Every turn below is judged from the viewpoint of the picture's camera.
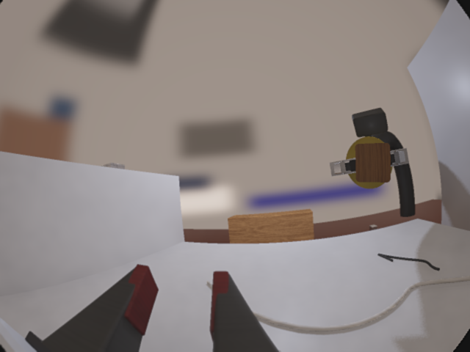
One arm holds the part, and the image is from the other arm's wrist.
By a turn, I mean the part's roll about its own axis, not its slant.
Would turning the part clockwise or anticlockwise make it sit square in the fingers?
Anticlockwise
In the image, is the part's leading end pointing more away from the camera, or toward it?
Toward
